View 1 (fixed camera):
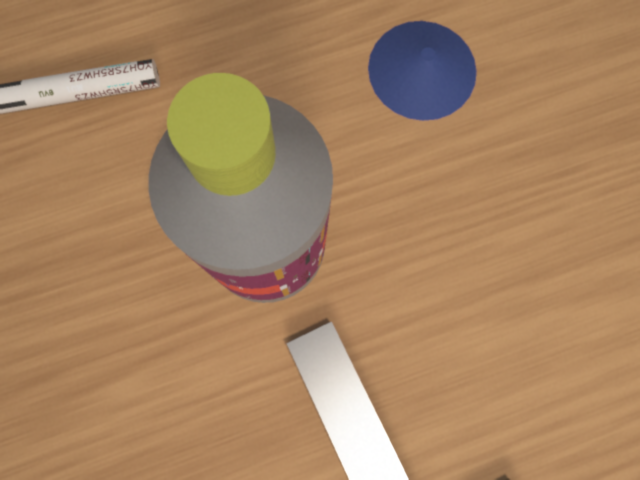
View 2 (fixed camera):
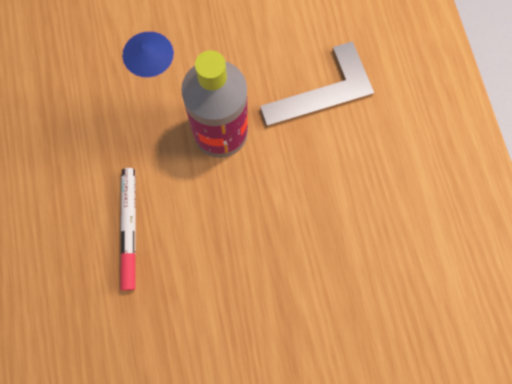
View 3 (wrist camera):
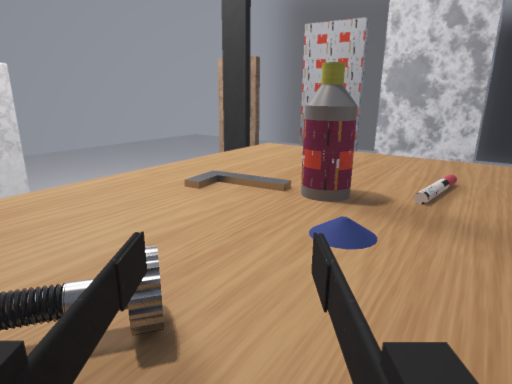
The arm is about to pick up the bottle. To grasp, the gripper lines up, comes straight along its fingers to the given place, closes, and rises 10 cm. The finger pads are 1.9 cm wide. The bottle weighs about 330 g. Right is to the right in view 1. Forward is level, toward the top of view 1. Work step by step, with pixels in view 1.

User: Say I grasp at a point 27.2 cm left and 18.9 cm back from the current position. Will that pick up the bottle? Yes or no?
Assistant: Open fingertips: [206, 154] and [331, 243]
Their height above the table: 6.9 cm
Way in: clear.
The fingers overlap it by 2.4 cm from their tips.
Width at the pads: 6.2 cm
Once gripped, the pads press on it about 20° from head-on.
Weight: about 330 g
Center of mass: [254, 212]
The pads can hold that.
Answer: Yes
